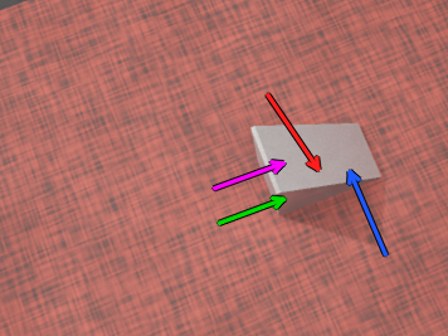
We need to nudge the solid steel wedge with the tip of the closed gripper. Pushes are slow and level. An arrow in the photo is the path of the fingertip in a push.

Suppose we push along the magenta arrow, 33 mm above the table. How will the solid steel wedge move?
It slides along with almost no turn.
